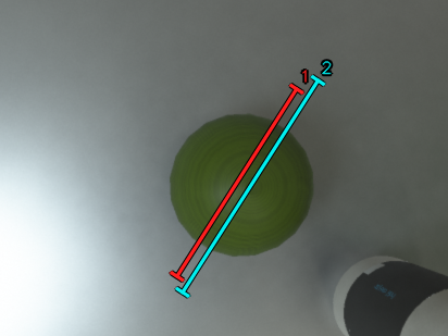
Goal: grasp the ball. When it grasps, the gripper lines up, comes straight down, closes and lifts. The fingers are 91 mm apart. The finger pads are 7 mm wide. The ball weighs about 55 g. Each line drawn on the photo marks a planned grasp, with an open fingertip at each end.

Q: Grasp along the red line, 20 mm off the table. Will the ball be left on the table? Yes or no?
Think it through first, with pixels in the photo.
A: Open fingertips: (177, 276) and (296, 88)
Way in: clear.
The fingers overlap it by 36 mm from their tips.
Width at the pads: 55 mm
Once gripped, the pads press on it head-on.
Weight: about 55 g
Center of mass: (240, 185), 1 mm horizontally from the middle of where it's gripped
The pads can hold that.
Answer: No
